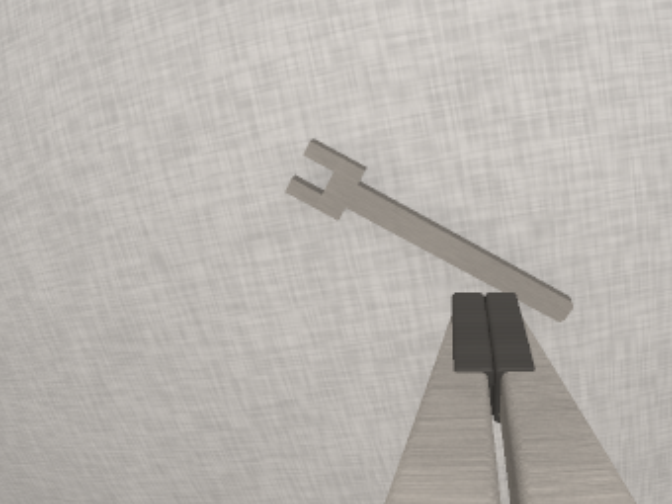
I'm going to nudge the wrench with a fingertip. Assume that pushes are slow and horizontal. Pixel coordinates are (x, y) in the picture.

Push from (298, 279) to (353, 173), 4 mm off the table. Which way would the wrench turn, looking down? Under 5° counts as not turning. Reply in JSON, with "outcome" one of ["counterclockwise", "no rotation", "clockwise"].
{"outcome": "clockwise"}

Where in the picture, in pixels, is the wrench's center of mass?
(426, 233)

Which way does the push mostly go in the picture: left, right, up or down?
up
